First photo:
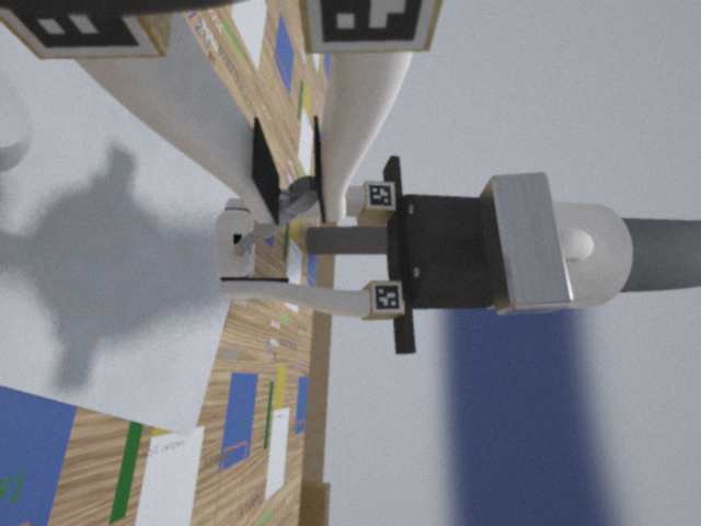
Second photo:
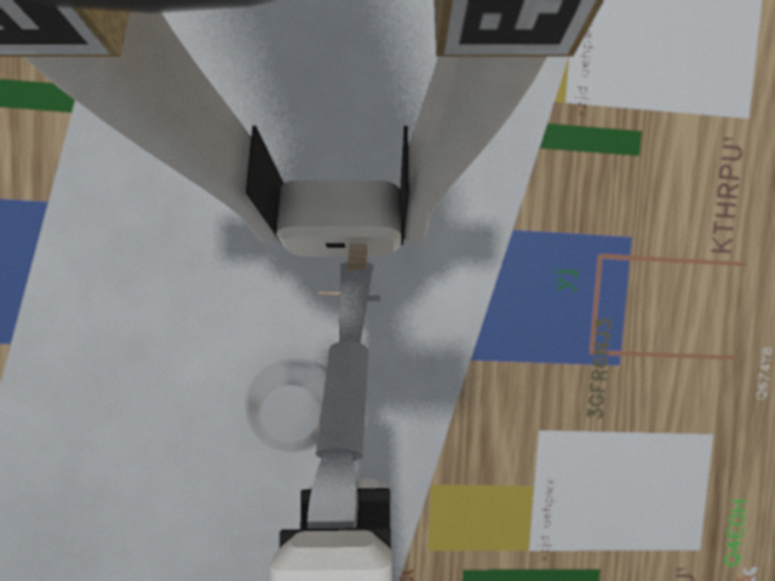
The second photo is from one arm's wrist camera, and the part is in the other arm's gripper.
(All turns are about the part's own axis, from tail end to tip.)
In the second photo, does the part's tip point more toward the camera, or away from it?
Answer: Away
